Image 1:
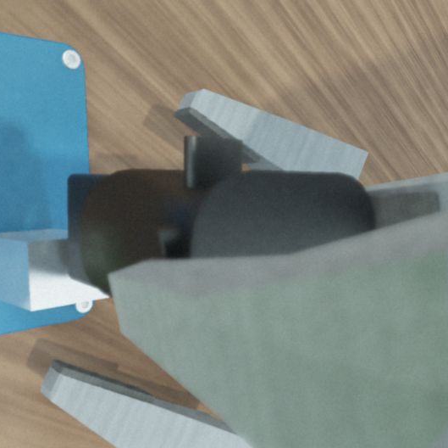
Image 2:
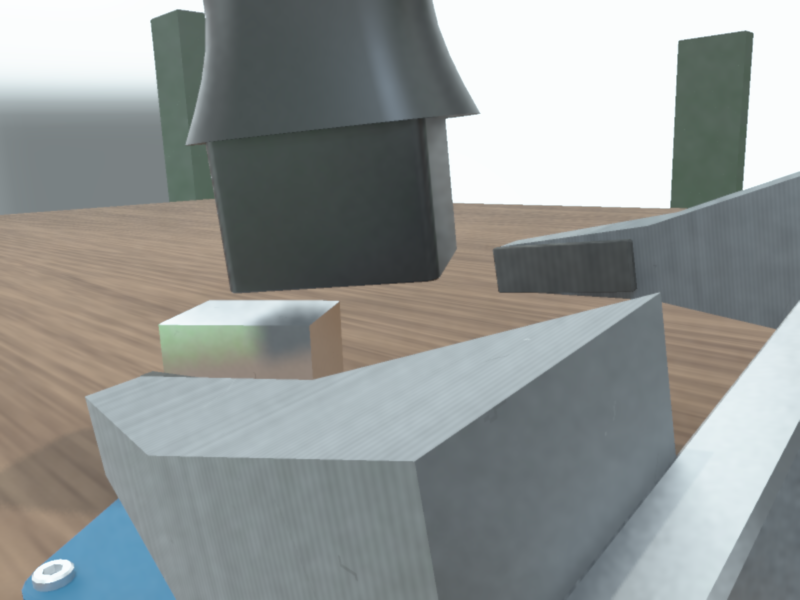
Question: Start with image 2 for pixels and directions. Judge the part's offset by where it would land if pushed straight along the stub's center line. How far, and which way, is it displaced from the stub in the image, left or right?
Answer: 16.8 mm right
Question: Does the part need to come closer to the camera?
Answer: Yes.
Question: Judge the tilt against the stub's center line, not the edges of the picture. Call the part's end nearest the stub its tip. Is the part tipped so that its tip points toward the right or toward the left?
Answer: Its tip points toward the right.
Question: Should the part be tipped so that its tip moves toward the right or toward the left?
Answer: Its tip should move toward the left.
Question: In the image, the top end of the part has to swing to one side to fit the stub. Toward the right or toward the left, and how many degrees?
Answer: Toward the right, 4°
